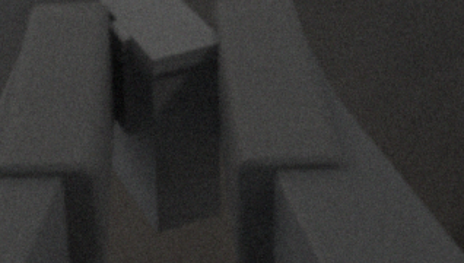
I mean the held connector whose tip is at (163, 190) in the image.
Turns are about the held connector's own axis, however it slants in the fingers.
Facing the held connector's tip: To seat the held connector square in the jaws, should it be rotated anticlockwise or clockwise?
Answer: Anticlockwise
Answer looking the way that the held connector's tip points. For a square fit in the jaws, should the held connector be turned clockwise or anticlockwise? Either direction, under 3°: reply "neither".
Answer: Clockwise
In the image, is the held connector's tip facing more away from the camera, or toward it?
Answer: Away
